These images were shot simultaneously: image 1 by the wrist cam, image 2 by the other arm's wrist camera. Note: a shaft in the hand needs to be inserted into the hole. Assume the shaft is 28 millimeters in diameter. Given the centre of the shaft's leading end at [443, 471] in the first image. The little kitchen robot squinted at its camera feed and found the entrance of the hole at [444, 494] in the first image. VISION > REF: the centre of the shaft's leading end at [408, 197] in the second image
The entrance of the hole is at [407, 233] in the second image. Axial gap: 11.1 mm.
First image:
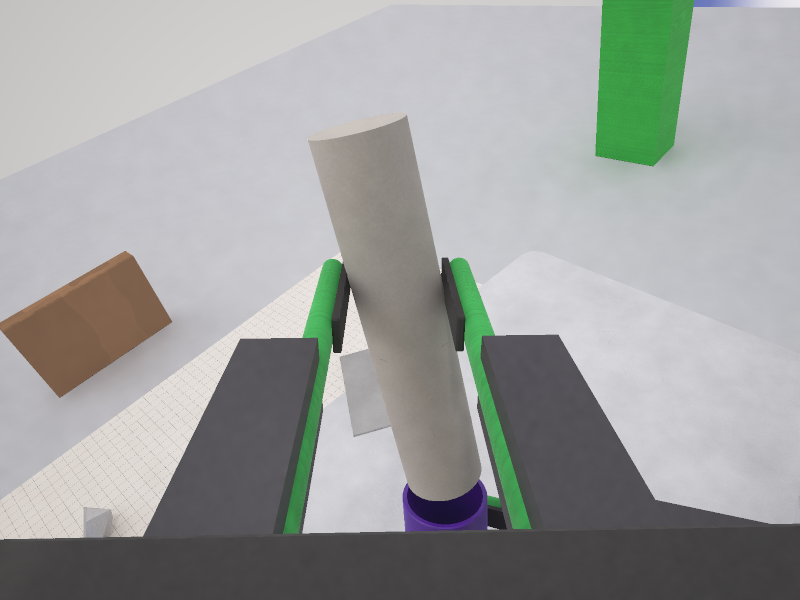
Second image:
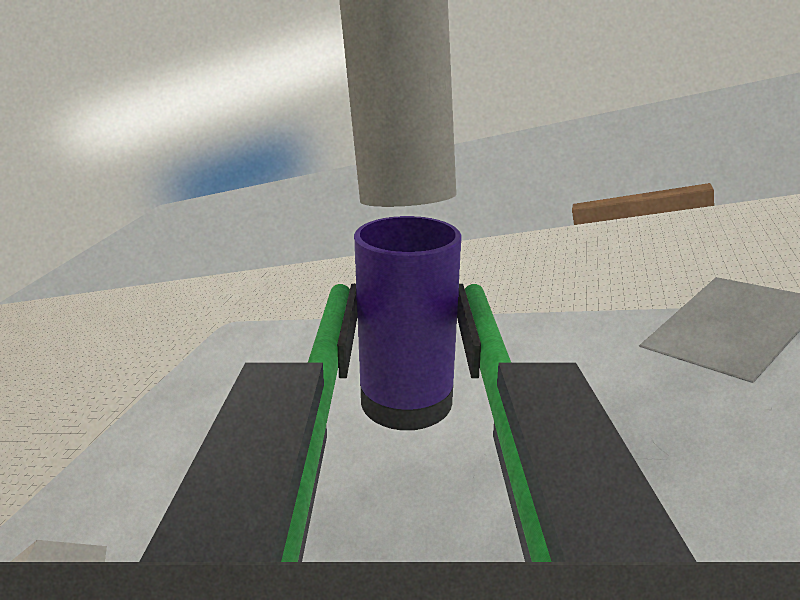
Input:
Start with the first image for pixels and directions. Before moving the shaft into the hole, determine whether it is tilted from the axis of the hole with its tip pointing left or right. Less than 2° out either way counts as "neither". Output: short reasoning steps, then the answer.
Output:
Tip at [443, 471]
50 mm back along its center line: [415, 359]
If it were straight, that would be at [439, 355]
The difference has a component of 23.9 px left
At about 3.01 px/mm, that's 23.9 / 3.01 = 7.9 mm
Its back end leans asin(7.9 / 50) = 9° that way, so its tip points right
Answer: right

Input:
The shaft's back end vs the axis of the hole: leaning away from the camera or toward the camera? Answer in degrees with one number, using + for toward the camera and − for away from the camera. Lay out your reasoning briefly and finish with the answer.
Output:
If it were straight, the shaft would be seen about 47° from end-on
It's seen about 47° from end-on
Its back end leans 47 - 47 = 0°
Answer: 0
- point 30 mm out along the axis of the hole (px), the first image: [442, 430]
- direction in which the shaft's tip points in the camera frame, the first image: [0.22, 0.88, 0.42]
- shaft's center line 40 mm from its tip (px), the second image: [396, 46]
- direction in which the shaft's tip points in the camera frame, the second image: [0.08, 0.94, 0.34]
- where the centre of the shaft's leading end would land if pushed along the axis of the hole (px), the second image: [407, 233]
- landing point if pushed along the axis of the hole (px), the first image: [444, 494]
